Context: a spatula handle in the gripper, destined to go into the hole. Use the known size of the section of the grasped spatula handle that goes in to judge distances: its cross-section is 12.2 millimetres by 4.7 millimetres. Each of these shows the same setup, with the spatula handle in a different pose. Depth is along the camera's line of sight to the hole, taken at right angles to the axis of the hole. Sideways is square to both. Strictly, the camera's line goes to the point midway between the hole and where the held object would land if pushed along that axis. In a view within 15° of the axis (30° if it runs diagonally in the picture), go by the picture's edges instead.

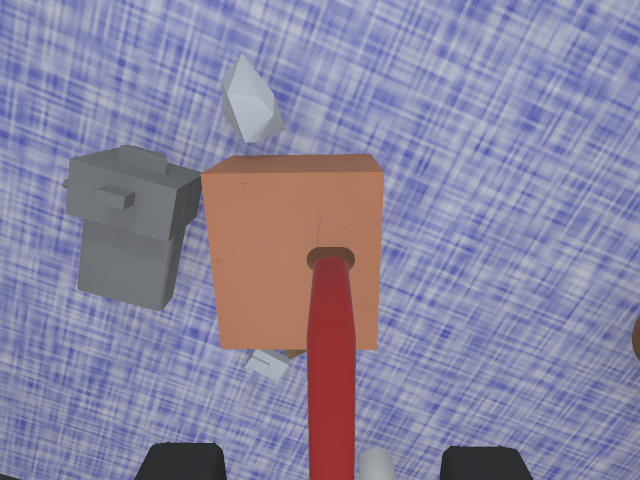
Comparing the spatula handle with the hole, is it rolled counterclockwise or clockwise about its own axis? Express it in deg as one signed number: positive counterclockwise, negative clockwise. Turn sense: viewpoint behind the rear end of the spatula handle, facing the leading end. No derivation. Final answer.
0

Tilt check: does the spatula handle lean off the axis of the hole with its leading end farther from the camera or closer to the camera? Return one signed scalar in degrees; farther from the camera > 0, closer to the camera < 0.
0

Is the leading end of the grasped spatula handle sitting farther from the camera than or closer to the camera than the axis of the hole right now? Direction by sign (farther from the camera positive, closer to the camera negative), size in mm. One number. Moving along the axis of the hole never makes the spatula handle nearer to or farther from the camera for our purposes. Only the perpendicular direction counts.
0.0
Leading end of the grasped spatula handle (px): (330, 260)

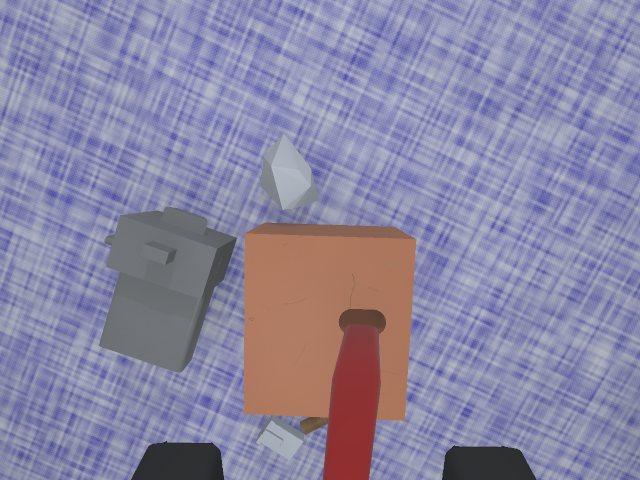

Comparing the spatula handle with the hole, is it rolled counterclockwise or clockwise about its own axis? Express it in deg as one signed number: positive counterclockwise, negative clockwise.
-1

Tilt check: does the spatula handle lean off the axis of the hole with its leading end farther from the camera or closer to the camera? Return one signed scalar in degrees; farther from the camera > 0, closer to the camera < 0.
6

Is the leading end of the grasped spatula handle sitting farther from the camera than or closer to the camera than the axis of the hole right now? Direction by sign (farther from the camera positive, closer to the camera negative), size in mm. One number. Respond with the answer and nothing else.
2.1
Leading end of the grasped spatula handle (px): (362, 328)

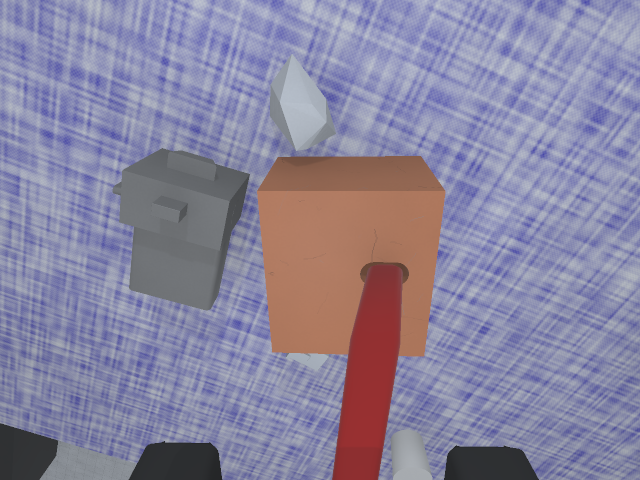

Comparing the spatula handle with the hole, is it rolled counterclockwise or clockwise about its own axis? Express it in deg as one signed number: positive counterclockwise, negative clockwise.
3

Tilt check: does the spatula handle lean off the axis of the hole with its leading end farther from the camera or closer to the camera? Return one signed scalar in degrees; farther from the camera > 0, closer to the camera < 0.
10

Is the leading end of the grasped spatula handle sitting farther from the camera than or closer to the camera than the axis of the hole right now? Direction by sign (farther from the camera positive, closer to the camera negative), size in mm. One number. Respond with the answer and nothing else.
-3.2
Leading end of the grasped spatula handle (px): (385, 268)

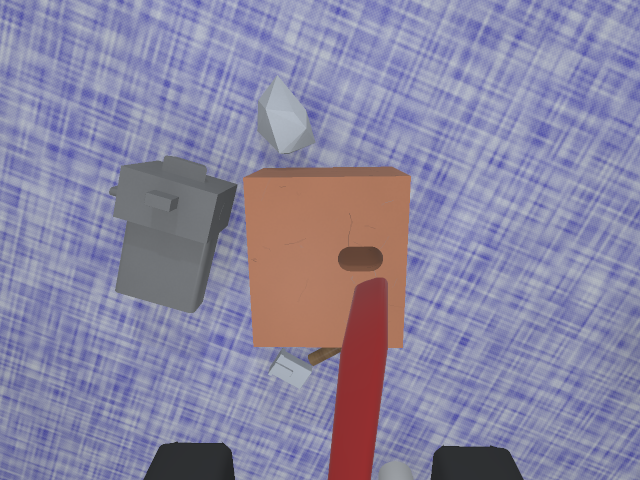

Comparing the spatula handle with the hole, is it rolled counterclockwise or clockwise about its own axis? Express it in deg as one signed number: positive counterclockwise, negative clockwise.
22

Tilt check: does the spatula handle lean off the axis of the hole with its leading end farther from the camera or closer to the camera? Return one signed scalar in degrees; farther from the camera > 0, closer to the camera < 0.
2

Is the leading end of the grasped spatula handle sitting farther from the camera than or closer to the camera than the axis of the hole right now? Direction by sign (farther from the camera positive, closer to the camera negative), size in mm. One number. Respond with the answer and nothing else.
6.1
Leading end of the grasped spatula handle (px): (371, 282)

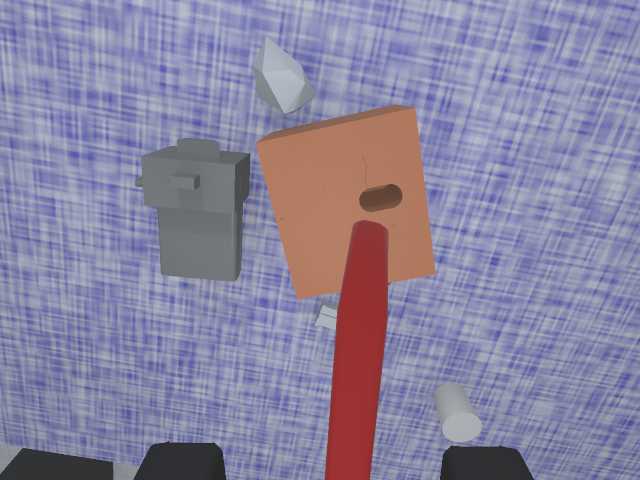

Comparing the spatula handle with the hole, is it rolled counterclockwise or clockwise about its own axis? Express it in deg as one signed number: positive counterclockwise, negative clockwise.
-22

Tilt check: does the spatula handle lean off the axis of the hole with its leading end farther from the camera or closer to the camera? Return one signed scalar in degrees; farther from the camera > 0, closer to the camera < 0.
-5
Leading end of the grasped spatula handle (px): (370, 224)
